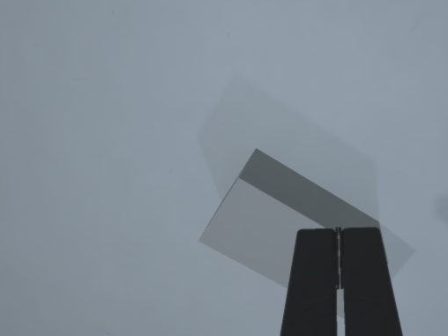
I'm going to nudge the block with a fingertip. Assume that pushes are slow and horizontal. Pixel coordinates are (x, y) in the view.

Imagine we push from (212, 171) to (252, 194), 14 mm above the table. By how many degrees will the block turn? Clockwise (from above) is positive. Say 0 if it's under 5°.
0
